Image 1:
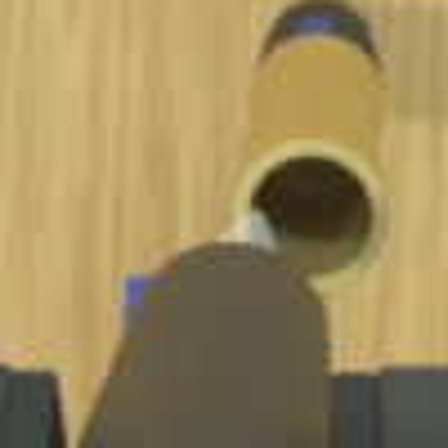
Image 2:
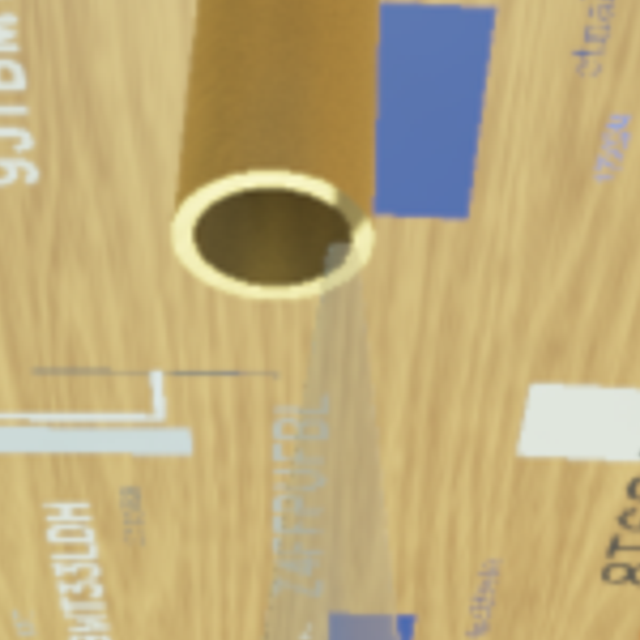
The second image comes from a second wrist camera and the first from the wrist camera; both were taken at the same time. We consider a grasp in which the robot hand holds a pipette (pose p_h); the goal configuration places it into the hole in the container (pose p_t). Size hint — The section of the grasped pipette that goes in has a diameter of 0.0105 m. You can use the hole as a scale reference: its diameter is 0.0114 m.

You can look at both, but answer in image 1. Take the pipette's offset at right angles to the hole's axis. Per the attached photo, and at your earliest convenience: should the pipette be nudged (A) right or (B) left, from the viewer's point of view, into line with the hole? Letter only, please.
A
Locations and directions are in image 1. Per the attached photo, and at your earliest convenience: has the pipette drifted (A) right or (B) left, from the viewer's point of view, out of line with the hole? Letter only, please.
B
